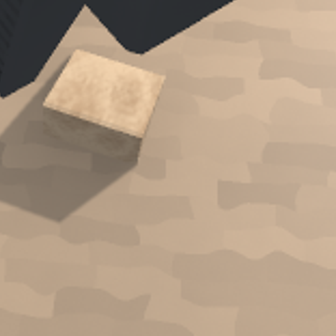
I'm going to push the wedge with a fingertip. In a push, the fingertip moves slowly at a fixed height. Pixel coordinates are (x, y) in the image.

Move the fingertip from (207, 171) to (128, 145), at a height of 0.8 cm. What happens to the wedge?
It slides, and turns clockwise by about 20° (seen from above).
